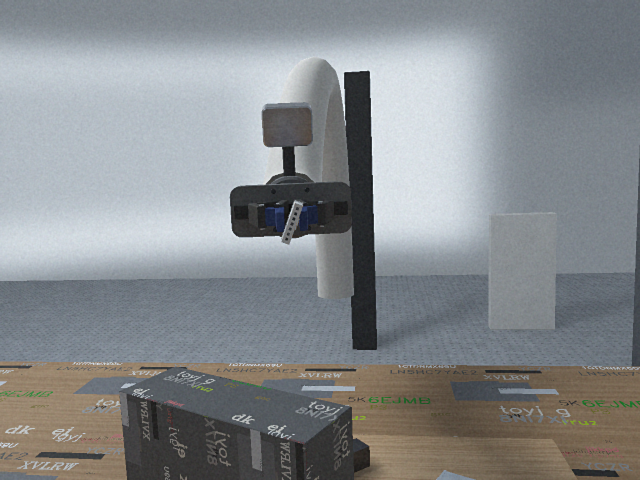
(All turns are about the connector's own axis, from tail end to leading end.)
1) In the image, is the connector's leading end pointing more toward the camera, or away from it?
toward

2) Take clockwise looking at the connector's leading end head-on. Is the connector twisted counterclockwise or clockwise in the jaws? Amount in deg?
22° clockwise
